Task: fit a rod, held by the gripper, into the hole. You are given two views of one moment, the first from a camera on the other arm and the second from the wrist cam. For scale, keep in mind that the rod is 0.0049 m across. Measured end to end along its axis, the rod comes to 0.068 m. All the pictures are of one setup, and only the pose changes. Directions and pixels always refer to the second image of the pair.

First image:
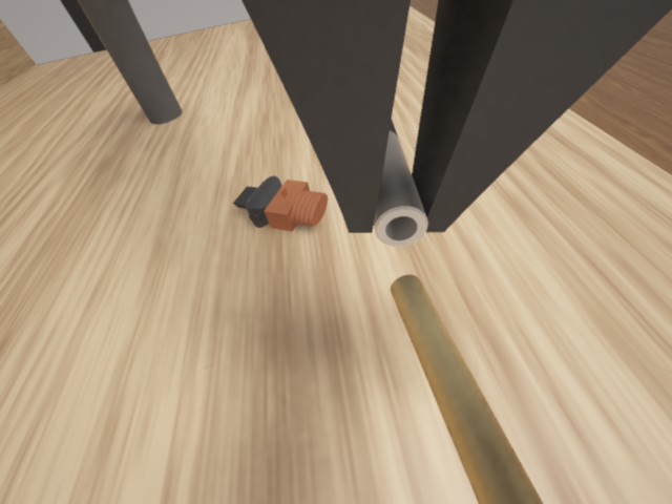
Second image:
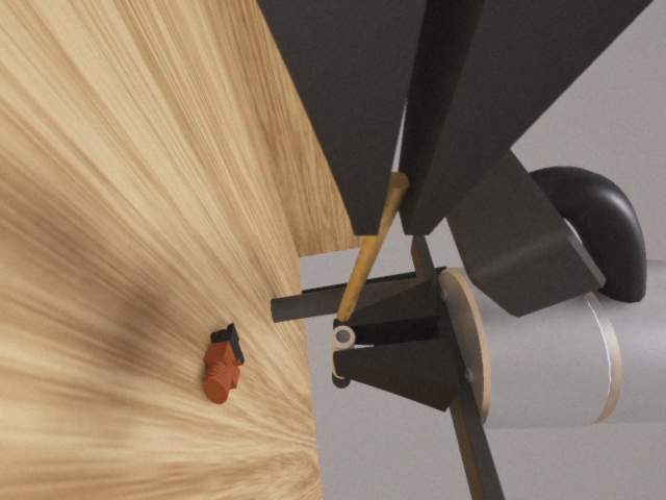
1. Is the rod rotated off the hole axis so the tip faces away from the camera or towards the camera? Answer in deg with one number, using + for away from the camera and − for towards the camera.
8
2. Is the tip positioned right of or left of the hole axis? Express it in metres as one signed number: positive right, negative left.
-0.0003
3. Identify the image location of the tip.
(343, 315)
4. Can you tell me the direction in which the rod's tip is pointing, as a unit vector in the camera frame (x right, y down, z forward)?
[-0.12, 0.57, 0.81]

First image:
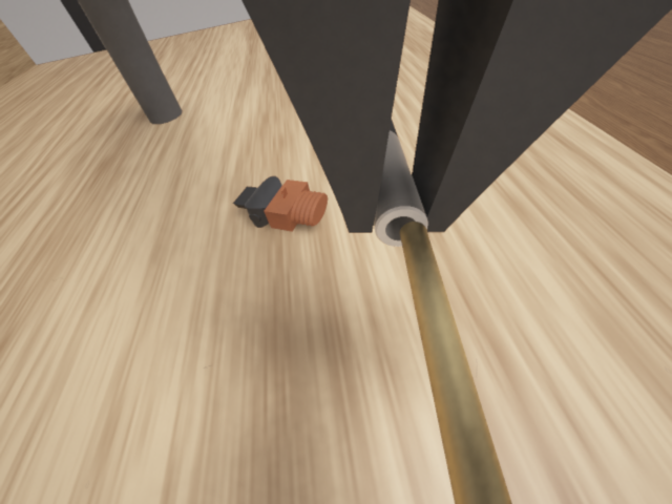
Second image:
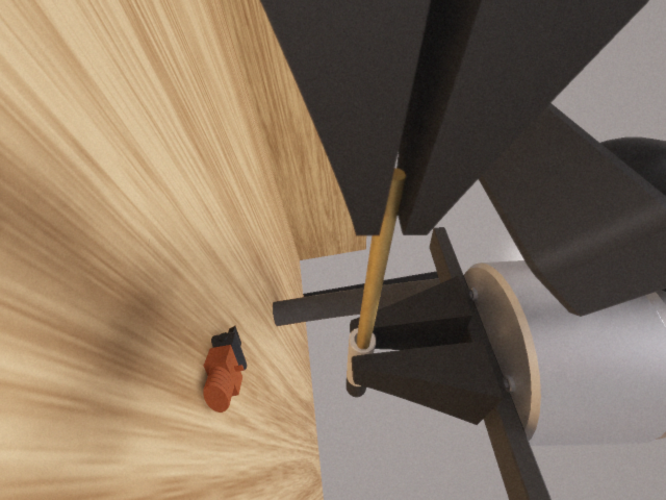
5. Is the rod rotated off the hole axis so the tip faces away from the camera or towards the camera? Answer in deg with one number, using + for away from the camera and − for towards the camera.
-2
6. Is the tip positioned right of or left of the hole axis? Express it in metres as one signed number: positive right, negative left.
0.0004
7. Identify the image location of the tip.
(363, 343)
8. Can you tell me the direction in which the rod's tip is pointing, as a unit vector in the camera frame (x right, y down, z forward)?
[-0.01, 0.71, 0.70]
